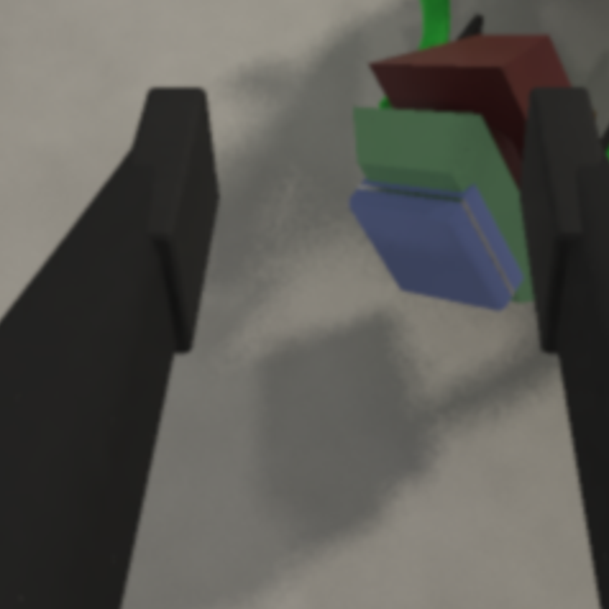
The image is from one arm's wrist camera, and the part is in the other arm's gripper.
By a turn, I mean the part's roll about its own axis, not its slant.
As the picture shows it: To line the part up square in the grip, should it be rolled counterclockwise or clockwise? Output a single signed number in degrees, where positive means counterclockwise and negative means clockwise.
-30
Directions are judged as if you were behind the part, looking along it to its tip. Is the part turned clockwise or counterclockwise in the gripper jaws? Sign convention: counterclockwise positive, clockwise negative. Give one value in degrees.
-30
